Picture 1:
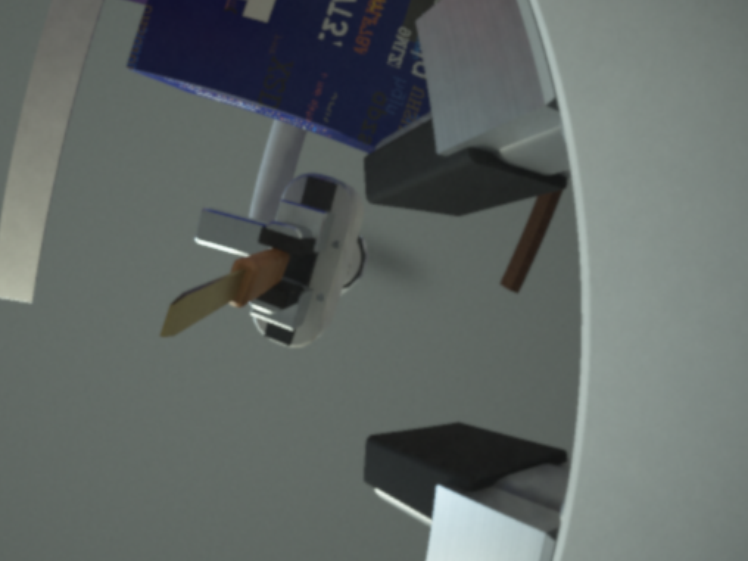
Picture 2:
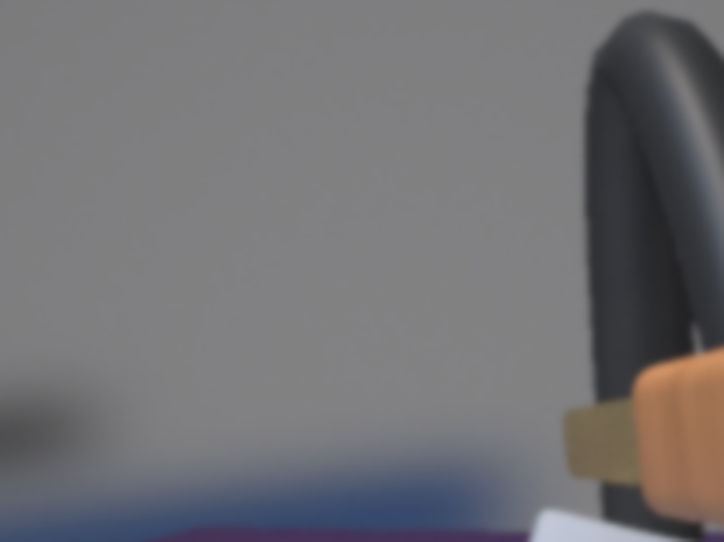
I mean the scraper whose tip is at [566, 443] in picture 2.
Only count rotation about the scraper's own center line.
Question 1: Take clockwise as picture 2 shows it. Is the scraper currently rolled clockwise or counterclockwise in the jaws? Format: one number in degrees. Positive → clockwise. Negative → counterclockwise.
-6
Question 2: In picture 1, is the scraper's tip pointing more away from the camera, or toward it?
toward
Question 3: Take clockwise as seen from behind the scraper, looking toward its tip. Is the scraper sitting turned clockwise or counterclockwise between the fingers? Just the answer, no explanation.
counterclockwise
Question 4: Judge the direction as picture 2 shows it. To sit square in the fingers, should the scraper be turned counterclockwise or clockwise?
clockwise
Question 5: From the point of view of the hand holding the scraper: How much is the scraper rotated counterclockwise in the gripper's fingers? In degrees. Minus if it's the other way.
6
